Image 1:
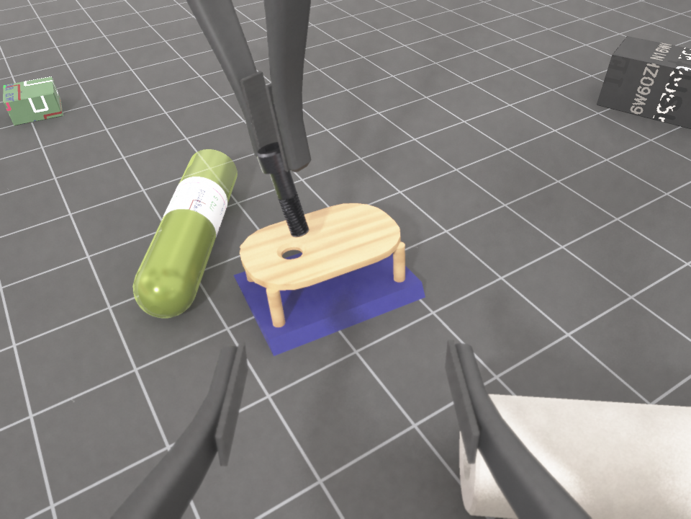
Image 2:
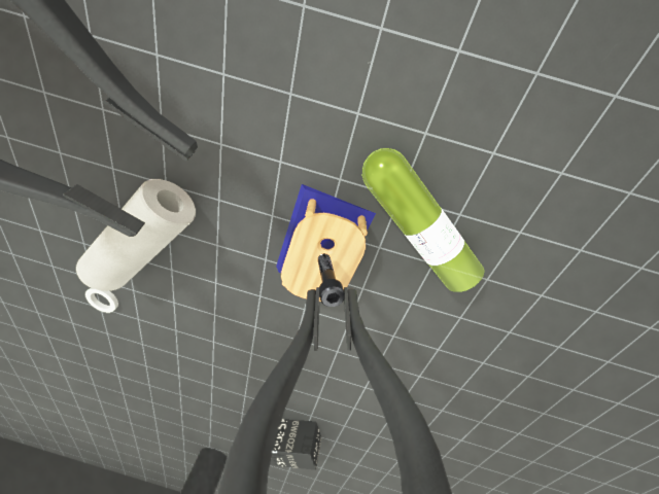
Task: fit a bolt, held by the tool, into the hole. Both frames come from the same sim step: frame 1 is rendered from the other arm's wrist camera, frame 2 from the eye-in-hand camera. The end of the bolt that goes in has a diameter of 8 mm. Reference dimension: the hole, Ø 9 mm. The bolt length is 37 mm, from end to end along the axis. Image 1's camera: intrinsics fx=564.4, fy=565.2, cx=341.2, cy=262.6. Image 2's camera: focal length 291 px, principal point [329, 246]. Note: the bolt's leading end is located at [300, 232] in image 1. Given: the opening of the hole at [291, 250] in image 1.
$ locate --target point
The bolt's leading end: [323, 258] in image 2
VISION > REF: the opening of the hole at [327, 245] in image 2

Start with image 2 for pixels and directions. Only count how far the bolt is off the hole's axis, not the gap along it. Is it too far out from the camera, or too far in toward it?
Too far out from the camera, 4.5 mm.
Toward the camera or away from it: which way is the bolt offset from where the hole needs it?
Away
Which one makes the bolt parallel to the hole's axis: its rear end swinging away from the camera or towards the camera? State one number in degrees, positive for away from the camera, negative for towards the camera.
5
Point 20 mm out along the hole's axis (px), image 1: [285, 208]
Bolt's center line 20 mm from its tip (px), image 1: [285, 188]
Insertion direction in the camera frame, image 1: [0.07, 0.80, 0.60]
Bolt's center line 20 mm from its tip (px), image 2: [328, 278]
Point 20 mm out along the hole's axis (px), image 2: [325, 265]
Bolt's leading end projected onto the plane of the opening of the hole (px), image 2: [324, 251]
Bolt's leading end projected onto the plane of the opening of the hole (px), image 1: [302, 247]
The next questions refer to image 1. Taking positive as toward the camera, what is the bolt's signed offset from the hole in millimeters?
-1.2 mm
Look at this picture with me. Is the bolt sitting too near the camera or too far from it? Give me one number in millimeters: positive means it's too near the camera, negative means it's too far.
-1.2 mm
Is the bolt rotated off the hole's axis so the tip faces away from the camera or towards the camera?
Towards
